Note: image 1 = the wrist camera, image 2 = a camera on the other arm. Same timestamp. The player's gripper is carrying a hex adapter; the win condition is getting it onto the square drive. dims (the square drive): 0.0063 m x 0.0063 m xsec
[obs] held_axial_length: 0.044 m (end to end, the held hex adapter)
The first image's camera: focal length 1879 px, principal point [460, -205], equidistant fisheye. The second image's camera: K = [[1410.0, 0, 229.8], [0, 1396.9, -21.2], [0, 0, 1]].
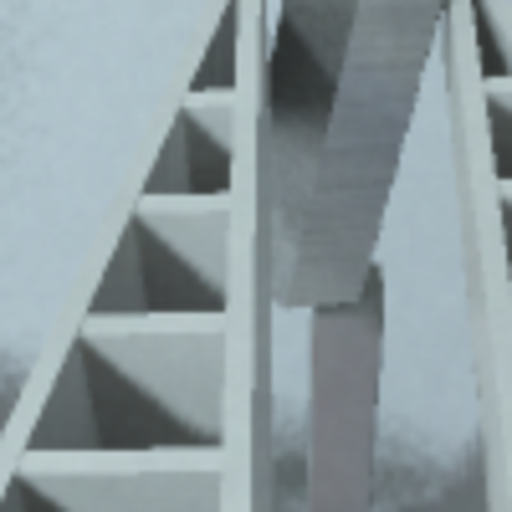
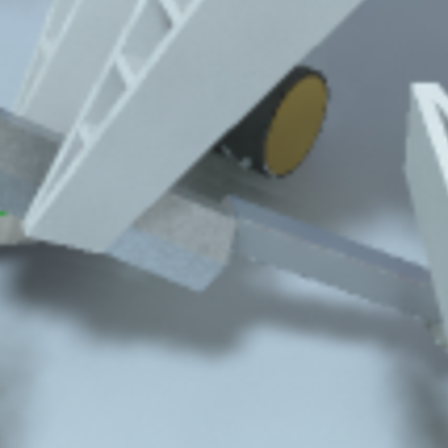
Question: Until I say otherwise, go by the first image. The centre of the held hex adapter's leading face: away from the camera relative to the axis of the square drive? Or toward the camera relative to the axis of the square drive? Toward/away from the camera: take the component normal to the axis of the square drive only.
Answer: Away
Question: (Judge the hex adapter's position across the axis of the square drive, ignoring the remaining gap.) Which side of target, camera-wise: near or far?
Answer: Far.
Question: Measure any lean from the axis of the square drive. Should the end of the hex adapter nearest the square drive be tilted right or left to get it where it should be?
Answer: right
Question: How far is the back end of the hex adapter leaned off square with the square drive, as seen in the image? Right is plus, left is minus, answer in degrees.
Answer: 8°
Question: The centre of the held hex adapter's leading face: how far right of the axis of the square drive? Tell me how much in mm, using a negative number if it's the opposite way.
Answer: -4.3
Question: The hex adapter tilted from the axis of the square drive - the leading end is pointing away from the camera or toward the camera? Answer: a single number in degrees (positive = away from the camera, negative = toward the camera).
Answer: -1
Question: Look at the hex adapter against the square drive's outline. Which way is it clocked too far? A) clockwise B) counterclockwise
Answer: B
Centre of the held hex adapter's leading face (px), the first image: [302, 257]
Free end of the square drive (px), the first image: [348, 288]
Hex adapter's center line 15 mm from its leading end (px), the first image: [330, 141]
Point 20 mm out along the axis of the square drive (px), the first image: [356, 132]
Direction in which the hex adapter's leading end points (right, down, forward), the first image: [-0.22, 0.82, 0.53]
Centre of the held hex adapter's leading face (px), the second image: [214, 249]
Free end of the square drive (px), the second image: [222, 220]
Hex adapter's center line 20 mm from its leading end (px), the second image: [100, 200]
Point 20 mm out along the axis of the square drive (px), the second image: [114, 182]
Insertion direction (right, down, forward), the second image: [0.80, 0.37, 0.47]
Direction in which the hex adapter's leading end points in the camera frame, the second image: [0.84, 0.43, 0.35]
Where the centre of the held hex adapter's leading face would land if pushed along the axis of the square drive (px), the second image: [219, 251]
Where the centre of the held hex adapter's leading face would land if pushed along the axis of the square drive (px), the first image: [302, 265]
